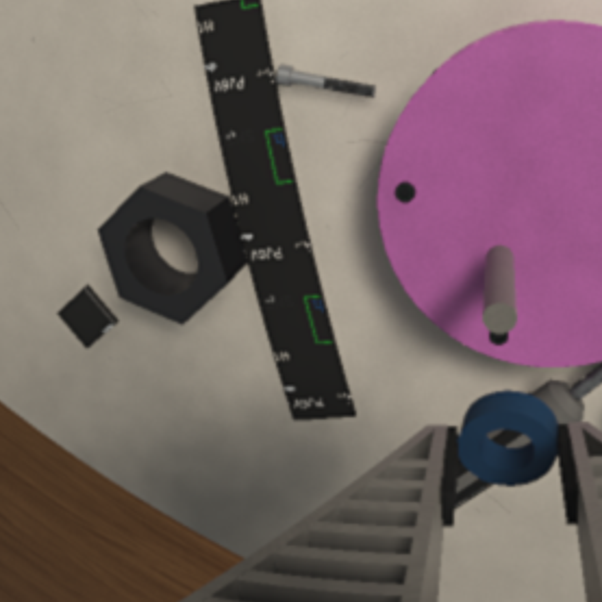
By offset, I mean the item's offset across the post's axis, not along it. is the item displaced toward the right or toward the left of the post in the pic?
toward the right
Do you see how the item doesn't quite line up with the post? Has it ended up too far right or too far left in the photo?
It's ended up too far right.
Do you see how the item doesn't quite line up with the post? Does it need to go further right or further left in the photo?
It needs to go further left.
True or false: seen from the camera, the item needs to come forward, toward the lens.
True
